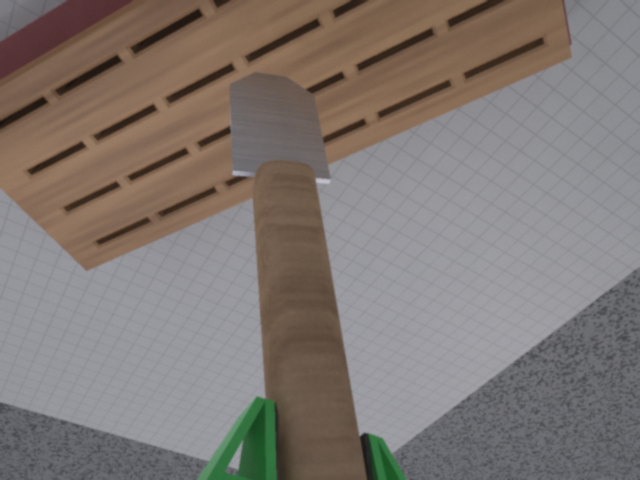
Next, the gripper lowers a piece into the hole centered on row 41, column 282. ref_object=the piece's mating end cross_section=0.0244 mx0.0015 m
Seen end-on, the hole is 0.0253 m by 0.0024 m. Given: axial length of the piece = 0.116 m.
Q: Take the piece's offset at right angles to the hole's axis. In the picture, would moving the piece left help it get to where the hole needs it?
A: No
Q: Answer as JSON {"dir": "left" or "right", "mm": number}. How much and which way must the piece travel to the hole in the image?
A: {"dir": "right", "mm": 2.1}
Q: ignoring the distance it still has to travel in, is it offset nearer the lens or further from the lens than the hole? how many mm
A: further from the lens, 6.7 mm
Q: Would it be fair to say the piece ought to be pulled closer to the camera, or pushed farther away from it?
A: pulled
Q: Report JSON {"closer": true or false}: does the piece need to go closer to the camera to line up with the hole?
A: {"closer": true}
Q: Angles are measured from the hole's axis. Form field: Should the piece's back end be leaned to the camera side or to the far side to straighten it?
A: The back end should be leaned 14° to the camera side.
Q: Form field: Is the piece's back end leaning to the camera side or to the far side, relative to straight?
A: The back end leans 14° to the far side.
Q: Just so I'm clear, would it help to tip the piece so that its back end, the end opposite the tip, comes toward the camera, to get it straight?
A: Yes
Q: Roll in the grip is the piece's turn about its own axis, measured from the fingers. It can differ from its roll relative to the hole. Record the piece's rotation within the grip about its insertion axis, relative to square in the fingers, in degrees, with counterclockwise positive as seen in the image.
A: +17°
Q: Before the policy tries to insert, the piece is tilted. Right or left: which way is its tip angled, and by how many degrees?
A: Left, 8 degrees
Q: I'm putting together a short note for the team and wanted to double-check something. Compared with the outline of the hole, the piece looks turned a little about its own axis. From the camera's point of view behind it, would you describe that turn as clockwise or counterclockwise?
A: Clockwise
